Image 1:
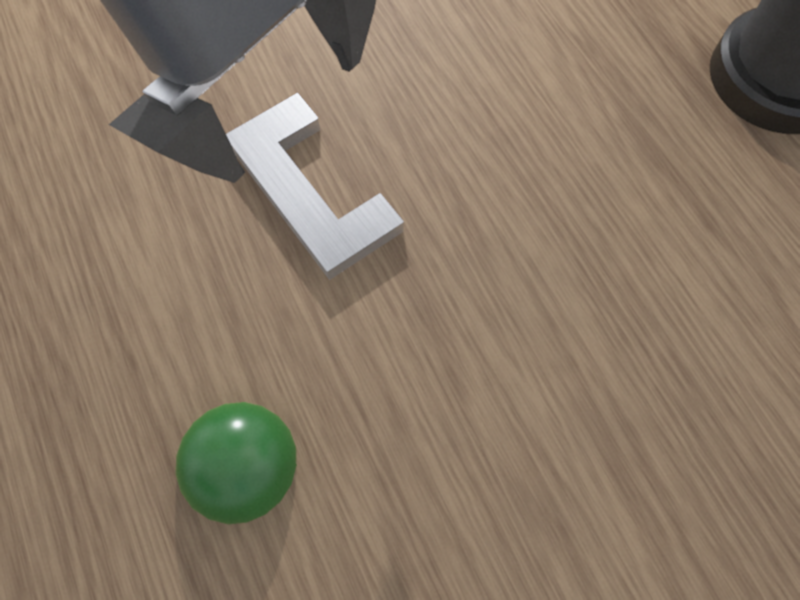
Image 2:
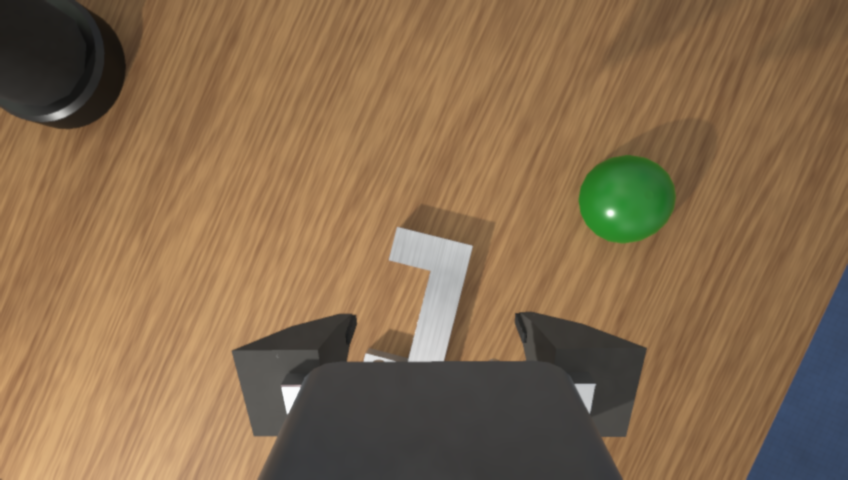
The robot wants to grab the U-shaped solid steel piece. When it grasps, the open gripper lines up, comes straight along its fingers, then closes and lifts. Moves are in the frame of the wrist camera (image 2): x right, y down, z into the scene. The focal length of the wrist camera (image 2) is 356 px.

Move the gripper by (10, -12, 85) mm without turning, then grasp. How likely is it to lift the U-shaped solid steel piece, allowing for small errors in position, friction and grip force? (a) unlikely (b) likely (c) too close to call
c

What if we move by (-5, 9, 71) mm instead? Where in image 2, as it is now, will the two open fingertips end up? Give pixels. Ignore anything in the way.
(369, 307) and (478, 306)

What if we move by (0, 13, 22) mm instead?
(365, 334) and (503, 333)

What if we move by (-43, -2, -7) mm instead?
(252, 318) and (416, 316)

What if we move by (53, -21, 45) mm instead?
(464, 264) and (587, 262)

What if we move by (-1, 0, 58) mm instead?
(372, 297) and (487, 296)

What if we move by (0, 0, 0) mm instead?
(357, 318) and (514, 316)

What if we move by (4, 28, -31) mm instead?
(351, 415) and (547, 415)
